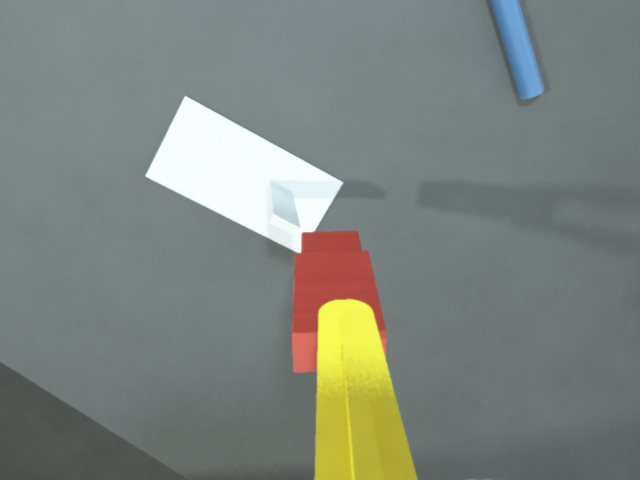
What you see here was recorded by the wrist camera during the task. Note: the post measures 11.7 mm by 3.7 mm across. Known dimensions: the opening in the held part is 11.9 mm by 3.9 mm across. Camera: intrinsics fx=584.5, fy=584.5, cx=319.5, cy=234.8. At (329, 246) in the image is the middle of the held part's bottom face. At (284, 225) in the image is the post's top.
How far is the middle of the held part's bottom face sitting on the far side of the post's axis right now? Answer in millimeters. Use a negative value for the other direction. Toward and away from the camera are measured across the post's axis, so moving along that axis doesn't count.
4.9
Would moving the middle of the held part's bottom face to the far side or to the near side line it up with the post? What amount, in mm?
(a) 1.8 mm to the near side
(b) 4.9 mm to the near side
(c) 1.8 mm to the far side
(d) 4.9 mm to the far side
b
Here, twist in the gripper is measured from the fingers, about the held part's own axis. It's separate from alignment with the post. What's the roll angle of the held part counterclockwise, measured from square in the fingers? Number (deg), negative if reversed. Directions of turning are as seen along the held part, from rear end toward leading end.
0.0
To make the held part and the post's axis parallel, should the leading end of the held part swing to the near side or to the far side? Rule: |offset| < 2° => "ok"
Far side
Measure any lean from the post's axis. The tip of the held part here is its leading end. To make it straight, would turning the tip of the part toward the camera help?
No
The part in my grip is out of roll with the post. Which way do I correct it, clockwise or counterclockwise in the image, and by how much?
Clockwise, by 31.3°.
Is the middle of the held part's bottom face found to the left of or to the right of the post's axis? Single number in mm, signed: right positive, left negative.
13.8
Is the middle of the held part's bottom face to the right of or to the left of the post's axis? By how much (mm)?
13.8 mm right
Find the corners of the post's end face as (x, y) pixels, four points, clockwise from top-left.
(273, 214), (300, 228), (296, 236), (268, 222)
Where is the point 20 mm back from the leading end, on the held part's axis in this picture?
(332, 273)
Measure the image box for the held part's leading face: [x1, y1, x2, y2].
[301, 230, 358, 261]
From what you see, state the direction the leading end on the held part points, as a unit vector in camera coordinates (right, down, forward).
[-0.02, -0.41, 0.91]
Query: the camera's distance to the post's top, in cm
21.8 cm
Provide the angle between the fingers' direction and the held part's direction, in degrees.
0.0
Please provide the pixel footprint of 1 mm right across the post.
2.7
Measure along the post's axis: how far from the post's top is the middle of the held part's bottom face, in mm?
19.5 mm
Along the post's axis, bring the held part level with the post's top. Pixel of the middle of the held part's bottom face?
(323, 228)
